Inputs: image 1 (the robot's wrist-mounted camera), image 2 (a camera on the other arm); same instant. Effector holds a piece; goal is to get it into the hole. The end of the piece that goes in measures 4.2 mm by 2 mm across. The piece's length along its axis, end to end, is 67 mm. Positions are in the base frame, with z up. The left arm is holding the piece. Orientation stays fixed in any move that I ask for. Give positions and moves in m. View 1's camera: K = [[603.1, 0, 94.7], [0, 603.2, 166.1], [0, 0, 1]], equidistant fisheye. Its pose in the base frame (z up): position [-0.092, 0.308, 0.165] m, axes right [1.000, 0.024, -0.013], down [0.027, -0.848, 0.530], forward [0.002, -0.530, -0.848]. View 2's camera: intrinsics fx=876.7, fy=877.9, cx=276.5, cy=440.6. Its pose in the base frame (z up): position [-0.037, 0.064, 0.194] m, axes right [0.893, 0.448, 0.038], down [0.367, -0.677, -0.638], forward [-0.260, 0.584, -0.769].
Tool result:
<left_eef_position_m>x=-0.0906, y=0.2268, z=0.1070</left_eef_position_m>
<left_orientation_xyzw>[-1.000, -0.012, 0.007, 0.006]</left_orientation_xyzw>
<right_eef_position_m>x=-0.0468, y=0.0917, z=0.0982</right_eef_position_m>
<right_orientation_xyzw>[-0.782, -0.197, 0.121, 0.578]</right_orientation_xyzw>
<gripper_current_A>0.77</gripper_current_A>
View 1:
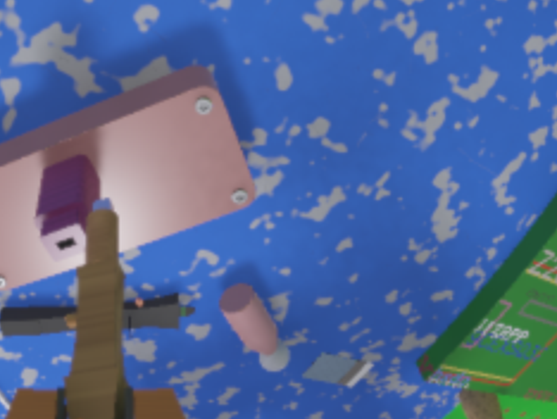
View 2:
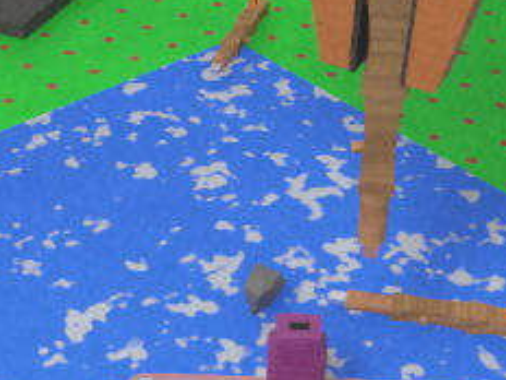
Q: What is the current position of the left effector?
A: x=-0.0906, y=0.2268, z=0.1070
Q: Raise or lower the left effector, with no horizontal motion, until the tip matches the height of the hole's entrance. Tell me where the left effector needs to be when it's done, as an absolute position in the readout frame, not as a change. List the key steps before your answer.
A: Now at x=-0.0906, y=0.2268, z=0.1070
Move by x=0.0000, y=0.0000, z=-0.0103
x: -0.0906 + 0.0000 = -0.0906
y: 0.2268 + 0.0000 = 0.2268
z: 0.1070 - 0.0103 = 0.0967
Final answer: x=-0.0906, y=0.2268, z=0.0967
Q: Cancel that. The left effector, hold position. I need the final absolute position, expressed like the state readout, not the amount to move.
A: x=-0.0906, y=0.2268, z=0.1070
